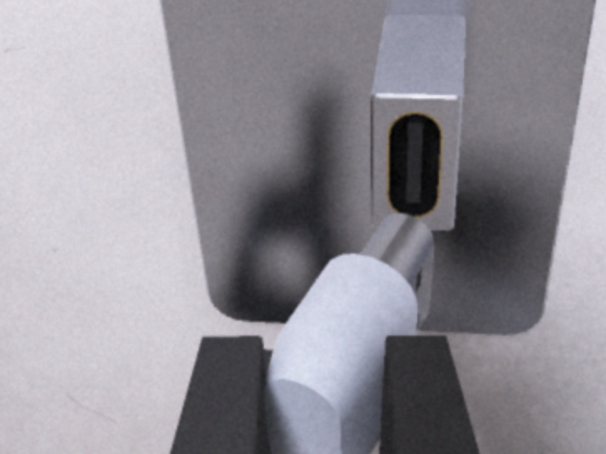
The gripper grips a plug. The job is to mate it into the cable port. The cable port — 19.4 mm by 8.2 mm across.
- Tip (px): (406, 268)
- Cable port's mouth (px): (414, 167)
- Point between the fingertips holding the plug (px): (324, 400)
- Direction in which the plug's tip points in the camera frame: [0.44, -0.70, 0.56]
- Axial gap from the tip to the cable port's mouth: 34 mm
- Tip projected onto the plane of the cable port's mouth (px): (419, 131)
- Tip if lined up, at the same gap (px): (400, 305)
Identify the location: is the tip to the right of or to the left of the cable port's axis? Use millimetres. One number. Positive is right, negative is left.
0
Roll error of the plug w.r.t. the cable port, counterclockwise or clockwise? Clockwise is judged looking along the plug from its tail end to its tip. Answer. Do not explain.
Clockwise
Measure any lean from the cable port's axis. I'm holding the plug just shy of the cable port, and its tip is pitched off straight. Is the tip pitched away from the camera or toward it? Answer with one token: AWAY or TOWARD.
TOWARD
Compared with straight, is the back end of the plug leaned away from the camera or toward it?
Away from the camera
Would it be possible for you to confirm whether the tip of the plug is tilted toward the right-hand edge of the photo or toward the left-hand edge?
It is tilted toward the right-hand edge.
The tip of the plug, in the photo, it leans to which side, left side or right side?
right
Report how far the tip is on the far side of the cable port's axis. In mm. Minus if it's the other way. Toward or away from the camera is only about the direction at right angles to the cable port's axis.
-7
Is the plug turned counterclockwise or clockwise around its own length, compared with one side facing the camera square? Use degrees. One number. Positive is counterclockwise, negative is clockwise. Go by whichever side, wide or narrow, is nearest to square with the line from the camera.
21
